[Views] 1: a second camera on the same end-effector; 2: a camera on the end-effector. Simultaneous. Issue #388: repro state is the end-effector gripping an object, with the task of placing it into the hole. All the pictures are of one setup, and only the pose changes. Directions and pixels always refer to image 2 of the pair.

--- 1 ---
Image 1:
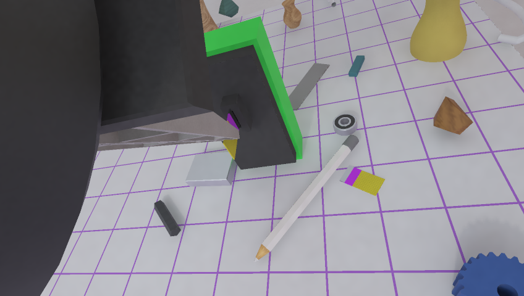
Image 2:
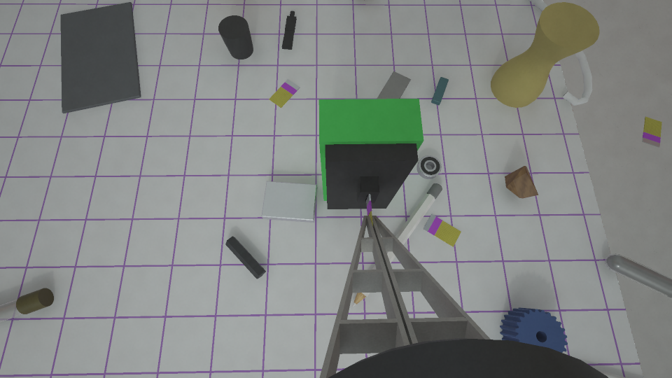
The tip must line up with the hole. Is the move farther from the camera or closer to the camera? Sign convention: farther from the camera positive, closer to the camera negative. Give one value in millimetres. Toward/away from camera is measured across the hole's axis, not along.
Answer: 2

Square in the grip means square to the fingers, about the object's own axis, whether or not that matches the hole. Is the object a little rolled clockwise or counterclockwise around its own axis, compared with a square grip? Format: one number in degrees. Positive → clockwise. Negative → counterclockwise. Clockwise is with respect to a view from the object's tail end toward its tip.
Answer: 0

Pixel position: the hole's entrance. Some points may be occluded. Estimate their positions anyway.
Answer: (367, 198)

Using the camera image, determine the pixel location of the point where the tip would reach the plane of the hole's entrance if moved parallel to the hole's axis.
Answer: (368, 197)

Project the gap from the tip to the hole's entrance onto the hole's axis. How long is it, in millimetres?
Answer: 0 mm

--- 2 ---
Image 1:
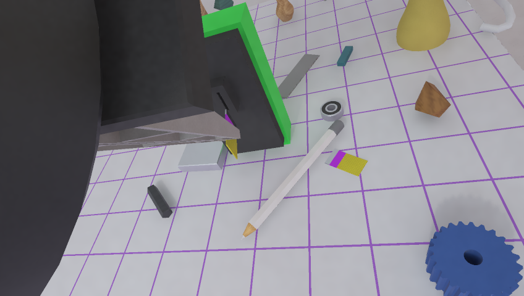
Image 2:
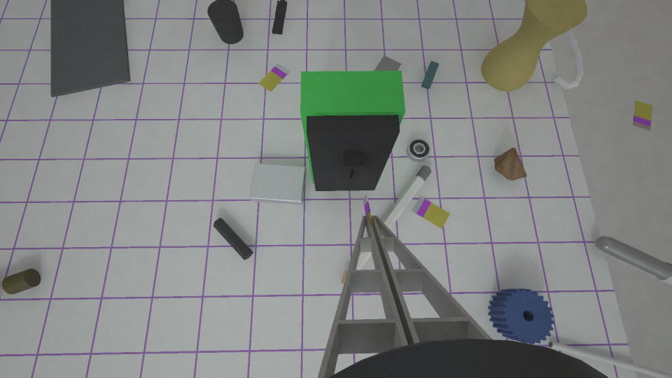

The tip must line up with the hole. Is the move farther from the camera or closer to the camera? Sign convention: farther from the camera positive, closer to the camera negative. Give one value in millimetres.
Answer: -2

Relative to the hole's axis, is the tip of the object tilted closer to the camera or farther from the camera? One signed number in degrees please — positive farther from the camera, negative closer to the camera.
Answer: -4

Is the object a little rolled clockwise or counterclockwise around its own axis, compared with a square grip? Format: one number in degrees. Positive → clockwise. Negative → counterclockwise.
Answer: 0

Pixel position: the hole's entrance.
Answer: (352, 173)

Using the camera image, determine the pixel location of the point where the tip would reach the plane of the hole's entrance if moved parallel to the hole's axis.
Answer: (363, 174)

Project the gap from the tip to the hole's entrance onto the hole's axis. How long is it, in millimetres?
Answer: 14 mm

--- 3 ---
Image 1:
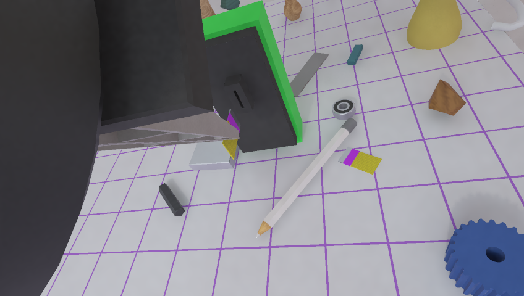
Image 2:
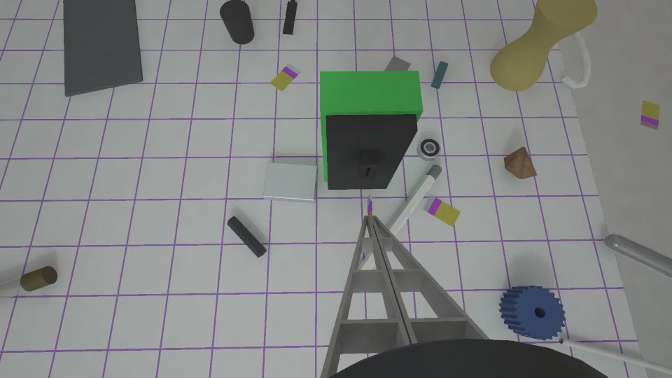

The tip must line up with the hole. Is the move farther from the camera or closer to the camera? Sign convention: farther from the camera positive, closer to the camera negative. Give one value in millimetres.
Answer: 0

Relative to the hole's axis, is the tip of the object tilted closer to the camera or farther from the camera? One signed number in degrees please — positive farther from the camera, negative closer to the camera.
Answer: 0

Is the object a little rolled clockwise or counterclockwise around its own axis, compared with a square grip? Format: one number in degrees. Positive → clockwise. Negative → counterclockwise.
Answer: 0

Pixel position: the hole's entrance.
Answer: (367, 172)

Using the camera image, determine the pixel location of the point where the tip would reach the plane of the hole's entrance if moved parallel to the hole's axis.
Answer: (367, 172)

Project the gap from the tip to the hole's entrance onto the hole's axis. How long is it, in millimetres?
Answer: 16 mm
